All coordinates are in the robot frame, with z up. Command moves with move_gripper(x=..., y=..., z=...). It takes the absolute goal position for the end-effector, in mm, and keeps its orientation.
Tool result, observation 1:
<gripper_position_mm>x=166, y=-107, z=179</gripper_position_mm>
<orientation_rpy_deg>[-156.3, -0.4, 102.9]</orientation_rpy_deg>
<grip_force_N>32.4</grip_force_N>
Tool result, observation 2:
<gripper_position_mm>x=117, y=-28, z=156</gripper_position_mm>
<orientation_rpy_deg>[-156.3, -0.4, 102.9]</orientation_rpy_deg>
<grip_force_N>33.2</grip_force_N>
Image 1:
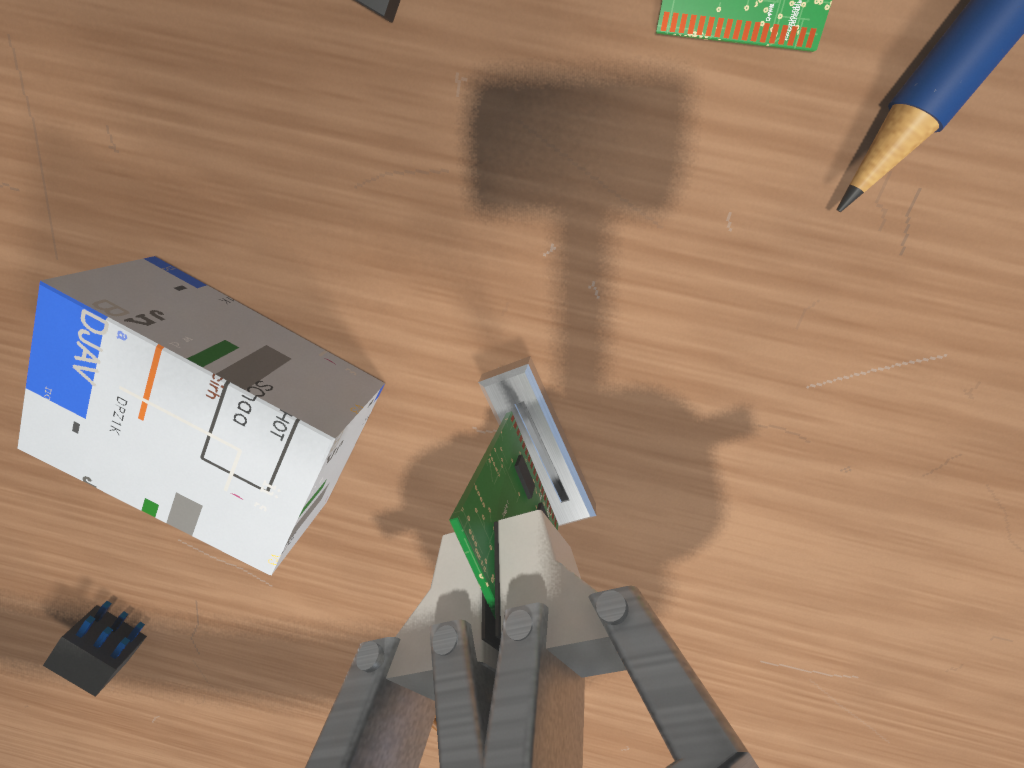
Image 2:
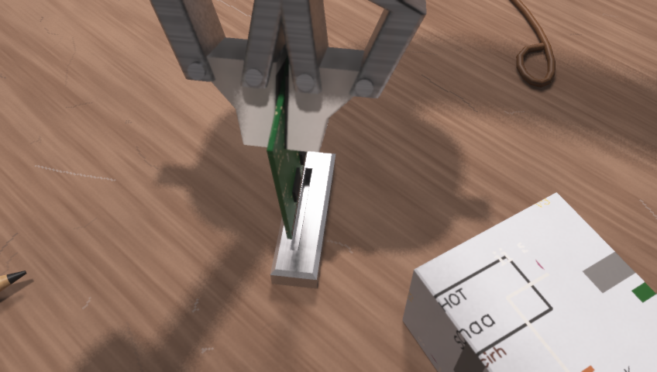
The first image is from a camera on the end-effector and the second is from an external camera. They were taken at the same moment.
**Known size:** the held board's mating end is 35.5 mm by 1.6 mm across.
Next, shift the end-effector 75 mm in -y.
move_gripper(x=117, y=-103, z=156)
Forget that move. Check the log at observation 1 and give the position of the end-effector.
x=166, y=-107, z=179
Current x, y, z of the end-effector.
x=117, y=-28, z=156
